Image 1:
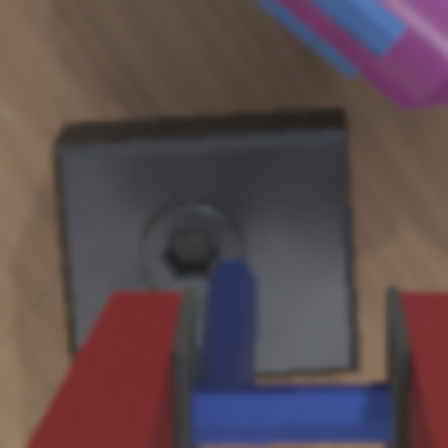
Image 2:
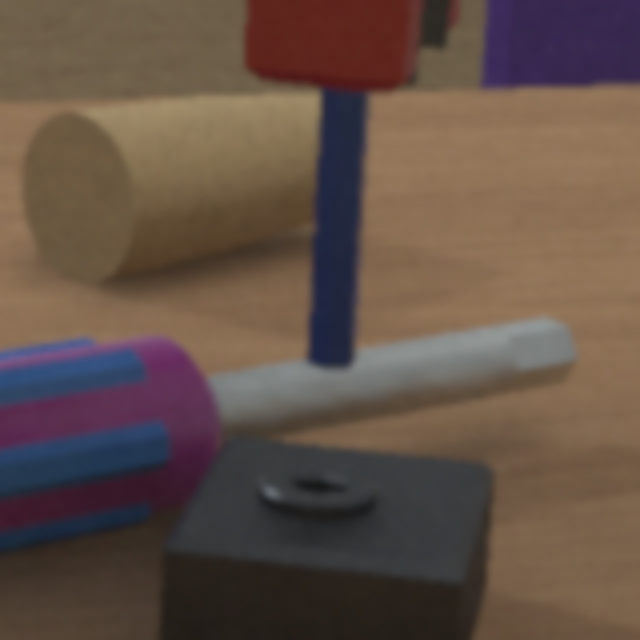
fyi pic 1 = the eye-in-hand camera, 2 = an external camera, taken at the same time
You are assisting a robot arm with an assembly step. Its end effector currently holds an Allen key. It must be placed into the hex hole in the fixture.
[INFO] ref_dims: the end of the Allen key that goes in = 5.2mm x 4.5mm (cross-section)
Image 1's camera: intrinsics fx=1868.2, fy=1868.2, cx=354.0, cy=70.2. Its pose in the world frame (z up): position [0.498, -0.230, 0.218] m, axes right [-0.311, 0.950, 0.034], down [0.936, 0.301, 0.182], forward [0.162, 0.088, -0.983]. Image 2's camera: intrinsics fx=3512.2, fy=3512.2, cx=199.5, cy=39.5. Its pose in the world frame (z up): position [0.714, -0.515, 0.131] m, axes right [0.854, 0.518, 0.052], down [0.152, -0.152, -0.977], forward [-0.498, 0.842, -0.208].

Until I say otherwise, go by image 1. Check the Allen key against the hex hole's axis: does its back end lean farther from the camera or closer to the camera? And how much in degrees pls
1° closer
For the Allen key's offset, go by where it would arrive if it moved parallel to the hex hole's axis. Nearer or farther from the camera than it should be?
nearer
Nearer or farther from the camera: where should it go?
farther
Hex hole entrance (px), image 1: (190, 256)
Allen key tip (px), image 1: (233, 280)
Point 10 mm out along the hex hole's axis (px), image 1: (185, 282)
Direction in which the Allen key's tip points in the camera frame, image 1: [-0.04, -0.17, 0.98]
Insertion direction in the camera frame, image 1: [-0.03, -0.18, 0.98]
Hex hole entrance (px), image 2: (319, 482)
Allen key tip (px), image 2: (331, 364)
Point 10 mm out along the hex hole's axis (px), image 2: (325, 386)
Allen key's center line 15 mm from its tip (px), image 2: (338, 218)
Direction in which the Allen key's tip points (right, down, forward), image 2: [-0.04, 0.98, 0.20]
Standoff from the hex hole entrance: 10.7 mm
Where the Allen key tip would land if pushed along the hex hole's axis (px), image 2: (324, 466)
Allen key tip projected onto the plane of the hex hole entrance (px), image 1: (236, 252)
